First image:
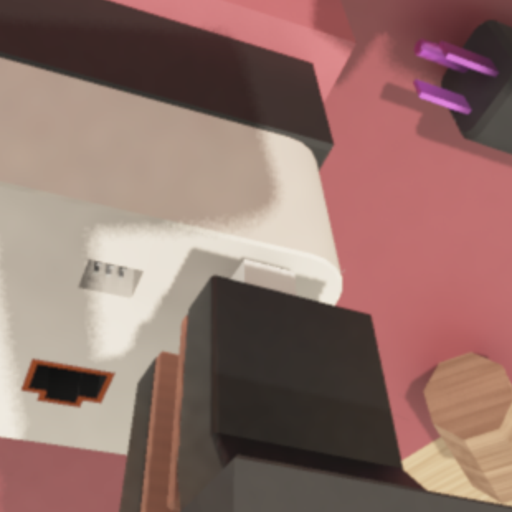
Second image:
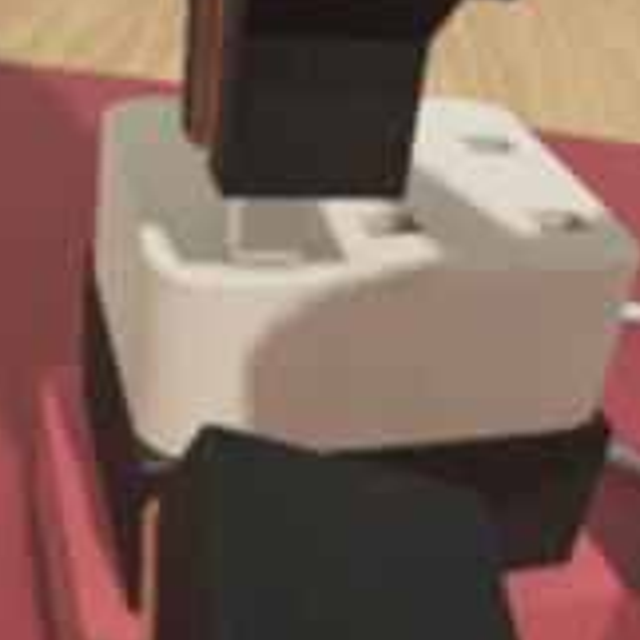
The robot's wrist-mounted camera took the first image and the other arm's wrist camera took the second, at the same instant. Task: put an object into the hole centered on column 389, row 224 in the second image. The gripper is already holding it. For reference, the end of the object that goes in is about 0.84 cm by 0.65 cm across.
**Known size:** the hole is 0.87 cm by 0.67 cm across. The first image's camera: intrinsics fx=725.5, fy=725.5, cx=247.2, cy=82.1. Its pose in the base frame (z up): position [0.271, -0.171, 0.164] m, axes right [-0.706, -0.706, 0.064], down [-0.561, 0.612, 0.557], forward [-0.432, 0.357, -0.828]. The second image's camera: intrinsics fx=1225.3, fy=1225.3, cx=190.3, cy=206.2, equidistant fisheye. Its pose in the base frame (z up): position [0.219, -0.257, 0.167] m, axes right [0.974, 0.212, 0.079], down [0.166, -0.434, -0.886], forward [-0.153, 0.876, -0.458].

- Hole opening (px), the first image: [110, 279]
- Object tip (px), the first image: [261, 275]
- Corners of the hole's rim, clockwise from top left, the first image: [88, 259], [144, 270], [131, 298], [77, 287]
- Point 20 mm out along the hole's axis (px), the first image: [96, 397]
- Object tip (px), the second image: [262, 252]
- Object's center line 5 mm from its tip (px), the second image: [265, 217]
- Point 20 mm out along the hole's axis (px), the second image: [410, 97]
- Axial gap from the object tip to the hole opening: 1 mm
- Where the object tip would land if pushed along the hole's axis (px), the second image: [261, 259]
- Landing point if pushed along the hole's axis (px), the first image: [260, 270]
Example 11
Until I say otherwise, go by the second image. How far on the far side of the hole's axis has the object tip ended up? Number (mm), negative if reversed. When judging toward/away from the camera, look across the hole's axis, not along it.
-16
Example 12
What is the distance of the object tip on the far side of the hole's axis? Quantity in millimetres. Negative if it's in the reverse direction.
-16
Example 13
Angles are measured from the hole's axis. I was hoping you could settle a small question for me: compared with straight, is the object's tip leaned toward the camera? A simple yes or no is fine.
Yes
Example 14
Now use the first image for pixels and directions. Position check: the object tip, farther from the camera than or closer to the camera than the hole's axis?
Closer
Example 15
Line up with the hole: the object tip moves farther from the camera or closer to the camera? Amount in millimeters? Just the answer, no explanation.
2 mm farther
